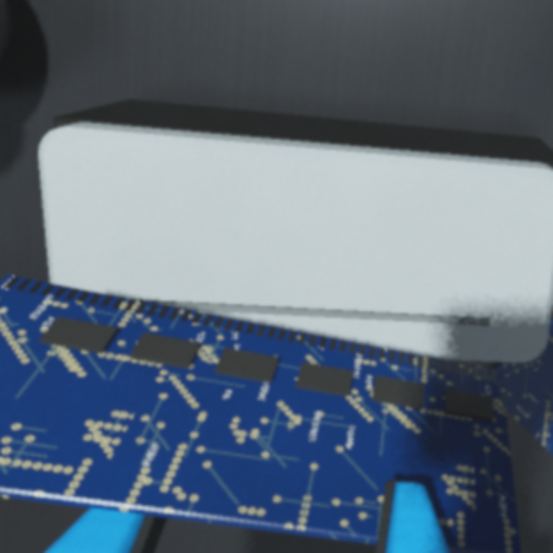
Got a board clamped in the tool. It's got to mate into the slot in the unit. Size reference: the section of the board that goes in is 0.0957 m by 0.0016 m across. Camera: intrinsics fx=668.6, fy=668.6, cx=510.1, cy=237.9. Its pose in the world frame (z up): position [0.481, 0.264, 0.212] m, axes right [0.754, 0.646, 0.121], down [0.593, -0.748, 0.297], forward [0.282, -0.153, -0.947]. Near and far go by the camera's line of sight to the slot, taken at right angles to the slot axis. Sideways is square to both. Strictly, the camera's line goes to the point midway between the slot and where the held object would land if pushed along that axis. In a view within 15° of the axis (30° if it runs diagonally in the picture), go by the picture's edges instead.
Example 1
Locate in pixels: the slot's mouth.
x=297, y=311
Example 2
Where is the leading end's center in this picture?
x=274, y=328
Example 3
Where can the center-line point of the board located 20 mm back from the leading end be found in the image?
x=248, y=399
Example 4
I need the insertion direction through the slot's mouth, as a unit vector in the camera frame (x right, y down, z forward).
[-0.12, -0.30, 0.95]
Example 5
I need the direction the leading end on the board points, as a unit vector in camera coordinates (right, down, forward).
[-0.08, -0.50, 0.86]
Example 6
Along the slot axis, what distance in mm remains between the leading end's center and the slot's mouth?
30 mm
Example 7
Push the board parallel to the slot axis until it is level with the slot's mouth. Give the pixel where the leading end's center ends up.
x=301, y=275
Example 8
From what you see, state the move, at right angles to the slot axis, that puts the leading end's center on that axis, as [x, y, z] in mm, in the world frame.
[4.9, -8.3, 0.0]
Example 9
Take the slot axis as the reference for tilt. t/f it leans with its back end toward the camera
false
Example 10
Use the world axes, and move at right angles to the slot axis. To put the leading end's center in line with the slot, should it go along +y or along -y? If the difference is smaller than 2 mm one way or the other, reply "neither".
-y
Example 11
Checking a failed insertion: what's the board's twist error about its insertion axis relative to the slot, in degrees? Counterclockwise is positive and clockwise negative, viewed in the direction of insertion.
-10°
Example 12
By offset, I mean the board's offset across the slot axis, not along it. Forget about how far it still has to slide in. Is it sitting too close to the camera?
Yes
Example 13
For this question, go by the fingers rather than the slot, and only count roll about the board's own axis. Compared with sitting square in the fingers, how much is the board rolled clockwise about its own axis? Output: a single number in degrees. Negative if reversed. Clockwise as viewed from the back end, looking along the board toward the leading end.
11
